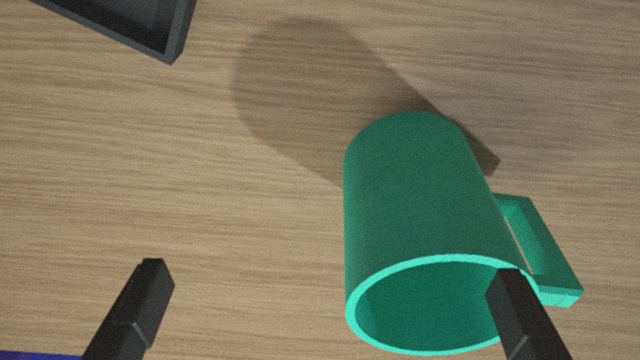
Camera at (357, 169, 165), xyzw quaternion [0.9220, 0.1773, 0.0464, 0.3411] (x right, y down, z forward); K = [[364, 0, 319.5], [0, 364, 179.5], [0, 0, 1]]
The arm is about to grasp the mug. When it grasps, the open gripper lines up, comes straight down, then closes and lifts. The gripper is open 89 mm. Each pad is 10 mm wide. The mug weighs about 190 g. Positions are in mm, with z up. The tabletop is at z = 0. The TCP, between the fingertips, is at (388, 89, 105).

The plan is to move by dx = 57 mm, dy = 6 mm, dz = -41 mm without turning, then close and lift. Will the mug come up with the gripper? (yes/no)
no
